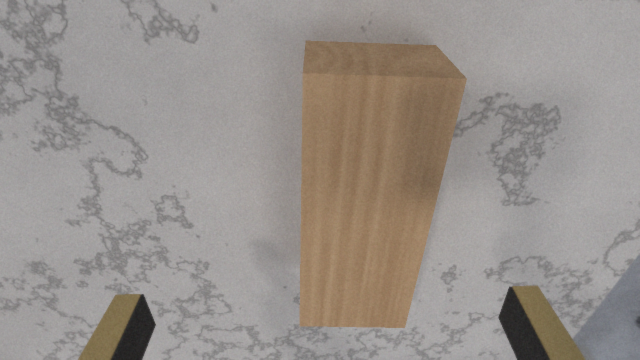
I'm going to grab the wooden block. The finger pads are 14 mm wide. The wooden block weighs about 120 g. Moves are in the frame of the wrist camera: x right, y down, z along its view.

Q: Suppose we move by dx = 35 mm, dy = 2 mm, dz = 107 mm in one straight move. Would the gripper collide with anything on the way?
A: Yes.

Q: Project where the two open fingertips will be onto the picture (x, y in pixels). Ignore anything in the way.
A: [295, 250] and [478, 246]
